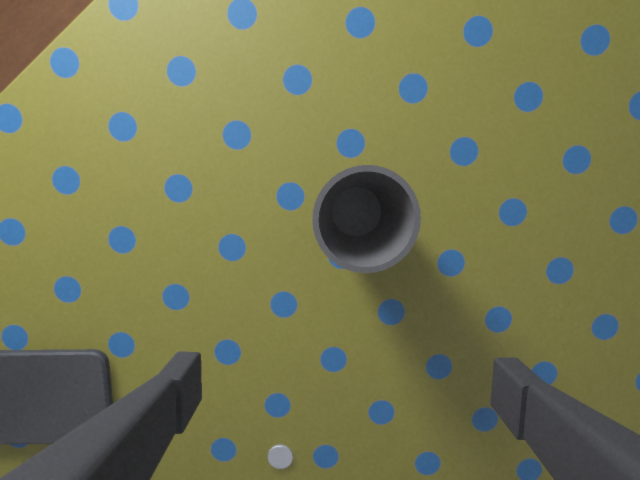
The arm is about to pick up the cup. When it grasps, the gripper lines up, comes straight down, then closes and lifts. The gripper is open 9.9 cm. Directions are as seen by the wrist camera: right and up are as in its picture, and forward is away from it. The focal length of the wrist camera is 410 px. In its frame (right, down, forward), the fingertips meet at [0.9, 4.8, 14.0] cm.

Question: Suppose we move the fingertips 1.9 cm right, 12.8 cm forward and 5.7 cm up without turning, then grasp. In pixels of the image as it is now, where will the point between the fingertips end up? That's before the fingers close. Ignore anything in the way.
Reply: [362, 225]

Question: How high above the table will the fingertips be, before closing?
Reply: 3.1 cm

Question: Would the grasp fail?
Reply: No

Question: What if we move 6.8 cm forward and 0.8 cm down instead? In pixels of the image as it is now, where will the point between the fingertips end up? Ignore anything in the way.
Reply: [338, 350]

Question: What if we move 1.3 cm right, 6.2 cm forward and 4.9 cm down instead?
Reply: [365, 436]

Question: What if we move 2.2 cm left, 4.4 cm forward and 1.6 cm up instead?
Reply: [291, 311]

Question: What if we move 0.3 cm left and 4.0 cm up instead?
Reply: [336, 262]

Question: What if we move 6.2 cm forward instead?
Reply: [338, 336]

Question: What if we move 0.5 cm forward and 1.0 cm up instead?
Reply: [345, 345]
